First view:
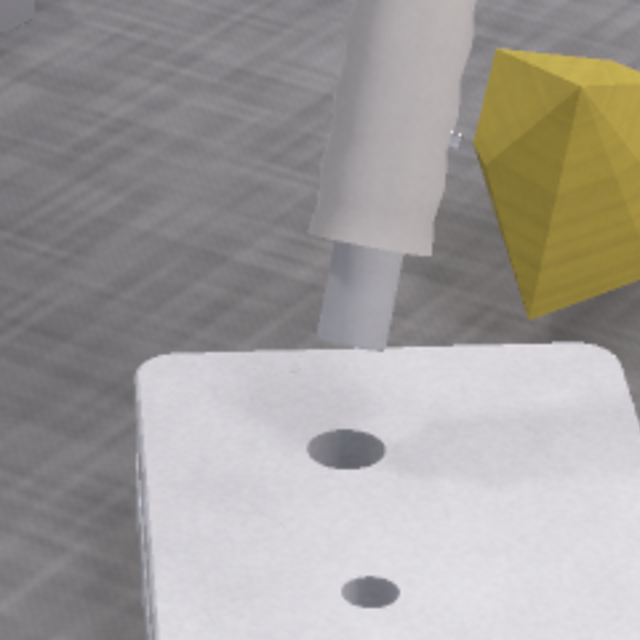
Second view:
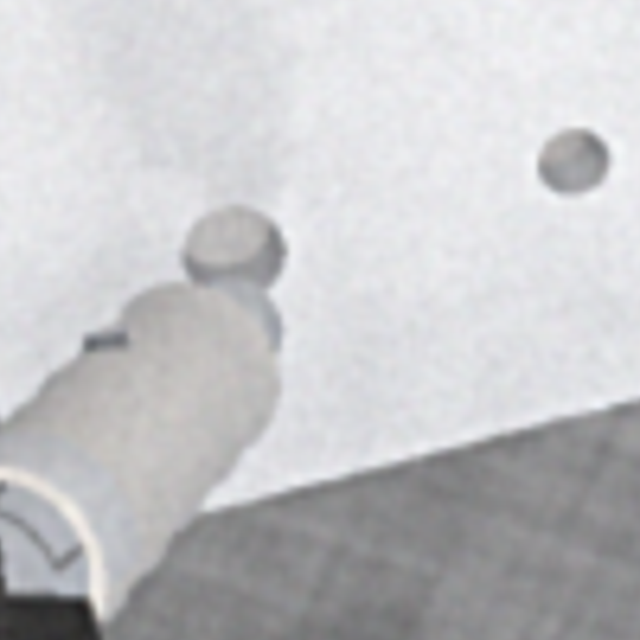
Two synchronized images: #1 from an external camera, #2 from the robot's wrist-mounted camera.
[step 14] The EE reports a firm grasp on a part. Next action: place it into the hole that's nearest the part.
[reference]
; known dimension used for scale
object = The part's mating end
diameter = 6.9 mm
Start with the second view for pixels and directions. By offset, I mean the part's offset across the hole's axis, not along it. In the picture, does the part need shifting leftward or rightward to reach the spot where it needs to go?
It needs shifting rightward.
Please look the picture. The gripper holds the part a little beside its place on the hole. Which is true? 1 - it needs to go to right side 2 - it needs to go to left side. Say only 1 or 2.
1
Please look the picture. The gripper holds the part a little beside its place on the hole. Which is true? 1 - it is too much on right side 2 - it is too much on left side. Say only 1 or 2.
2
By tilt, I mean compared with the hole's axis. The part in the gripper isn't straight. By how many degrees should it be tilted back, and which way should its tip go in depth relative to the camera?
13.9°, tip toward the camera
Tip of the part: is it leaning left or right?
Right.
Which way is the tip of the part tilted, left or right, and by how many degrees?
Right, 23.4 degrees
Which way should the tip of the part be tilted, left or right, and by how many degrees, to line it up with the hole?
Left, 23.4 degrees
